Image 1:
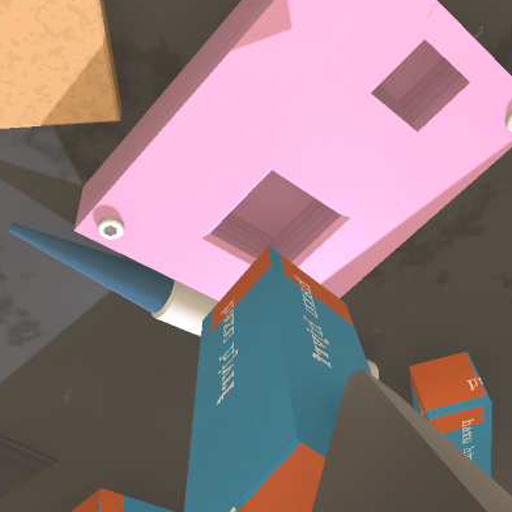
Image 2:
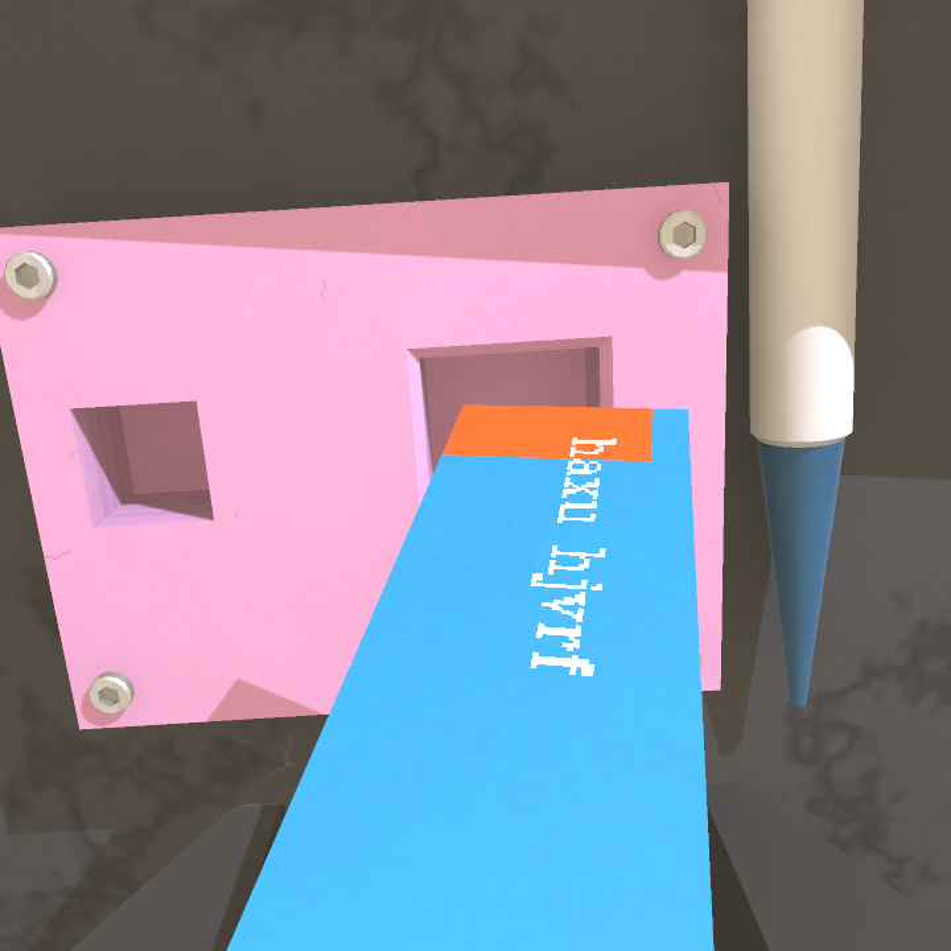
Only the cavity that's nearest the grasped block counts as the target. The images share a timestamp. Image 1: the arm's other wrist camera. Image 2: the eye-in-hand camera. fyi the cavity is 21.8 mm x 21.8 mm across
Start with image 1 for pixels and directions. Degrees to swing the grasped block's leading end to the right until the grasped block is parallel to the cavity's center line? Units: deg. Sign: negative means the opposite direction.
0
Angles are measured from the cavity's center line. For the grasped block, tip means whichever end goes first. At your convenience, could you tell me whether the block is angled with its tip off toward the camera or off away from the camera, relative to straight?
Away
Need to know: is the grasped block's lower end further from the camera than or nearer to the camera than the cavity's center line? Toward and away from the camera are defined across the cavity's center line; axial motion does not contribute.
Further
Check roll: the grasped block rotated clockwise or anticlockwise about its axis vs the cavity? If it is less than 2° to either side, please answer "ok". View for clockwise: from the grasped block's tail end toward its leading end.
ok
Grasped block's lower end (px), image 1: [274, 311]
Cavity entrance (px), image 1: [277, 227]
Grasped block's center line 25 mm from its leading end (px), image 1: [284, 382]
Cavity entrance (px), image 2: [514, 442]
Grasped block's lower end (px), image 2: [574, 501]
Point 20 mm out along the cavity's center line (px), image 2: [525, 489]
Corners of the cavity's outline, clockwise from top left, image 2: [418, 359], [601, 348], [604, 521], [432, 532]
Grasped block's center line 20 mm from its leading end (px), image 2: [552, 637]
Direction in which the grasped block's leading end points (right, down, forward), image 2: [0.18, -0.51, 0.84]
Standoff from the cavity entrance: 23 mm
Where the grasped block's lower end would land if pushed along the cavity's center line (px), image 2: [551, 445]
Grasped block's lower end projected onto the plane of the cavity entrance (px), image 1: [262, 239]
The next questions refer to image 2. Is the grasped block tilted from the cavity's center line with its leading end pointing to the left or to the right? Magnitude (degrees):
11° right
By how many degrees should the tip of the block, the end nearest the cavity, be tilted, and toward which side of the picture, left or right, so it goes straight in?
11° to the left
